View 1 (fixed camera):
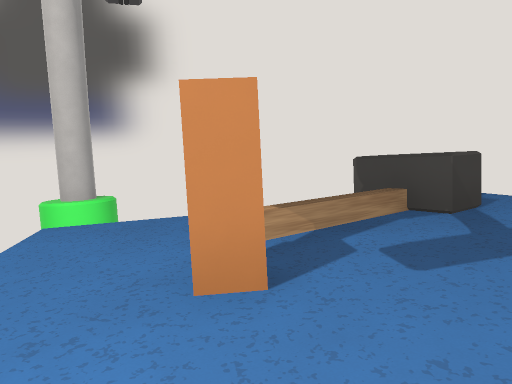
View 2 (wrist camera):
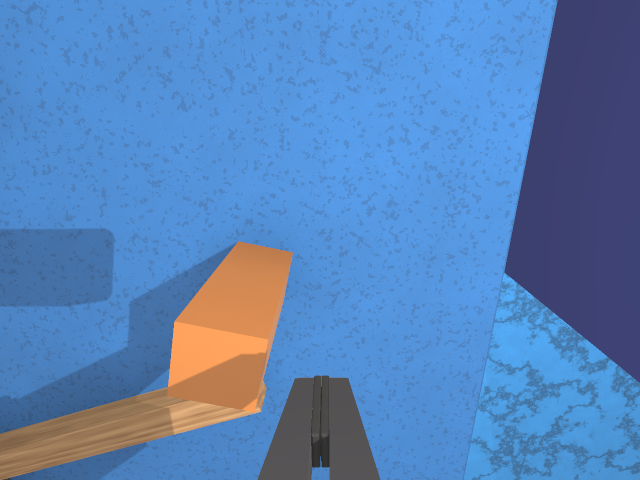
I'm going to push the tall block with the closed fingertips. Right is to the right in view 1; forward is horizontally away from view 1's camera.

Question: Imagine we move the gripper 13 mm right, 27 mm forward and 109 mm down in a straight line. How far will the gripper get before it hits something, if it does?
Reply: About 57 mm
